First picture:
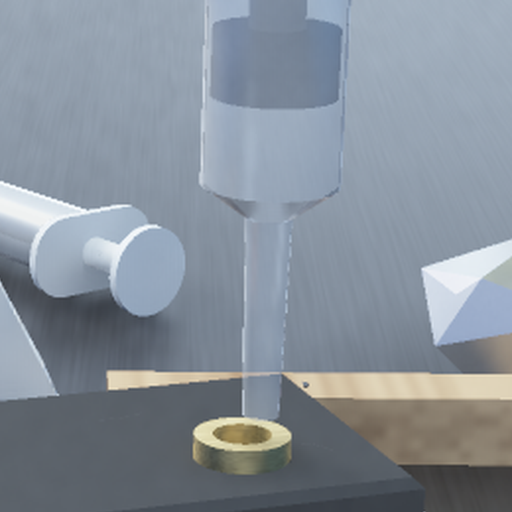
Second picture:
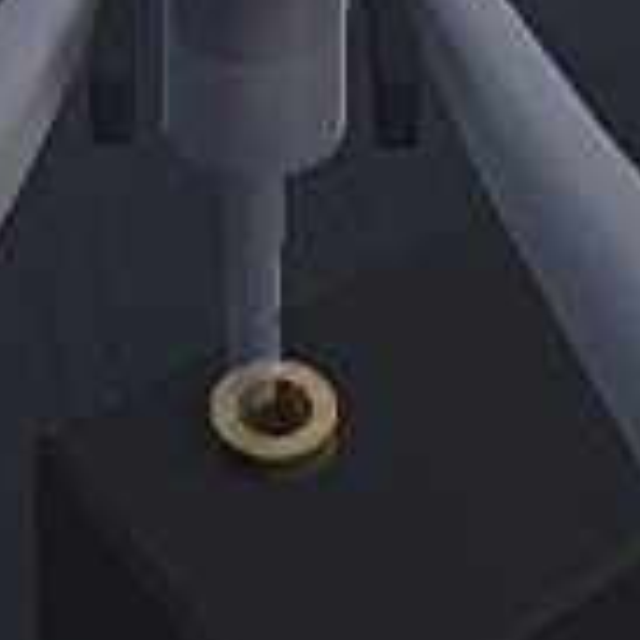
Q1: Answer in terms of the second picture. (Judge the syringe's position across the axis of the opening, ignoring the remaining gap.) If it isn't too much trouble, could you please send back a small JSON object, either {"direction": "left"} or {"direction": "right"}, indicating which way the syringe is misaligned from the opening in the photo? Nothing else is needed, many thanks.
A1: {"direction": "left"}
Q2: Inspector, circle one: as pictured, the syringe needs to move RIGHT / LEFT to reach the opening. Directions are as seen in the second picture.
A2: Right
